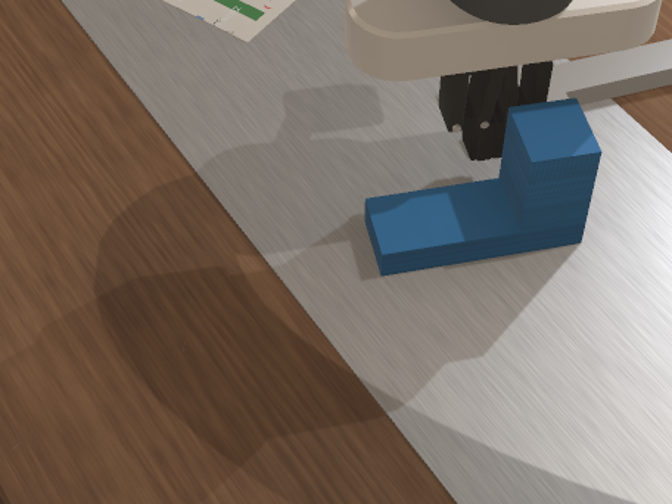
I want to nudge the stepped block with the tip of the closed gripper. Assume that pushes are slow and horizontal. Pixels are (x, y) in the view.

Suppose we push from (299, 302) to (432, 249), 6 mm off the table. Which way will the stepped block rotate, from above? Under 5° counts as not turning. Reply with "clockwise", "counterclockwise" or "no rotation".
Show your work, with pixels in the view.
In the view, it goes mostly right.
The center of mass is at (510, 193). Projected to the push's height, it's at (506, 219).
The push's line passes through the center of mass.
Pushing right, through the center of mass, slides it with almost no turn.
Answer: no rotation
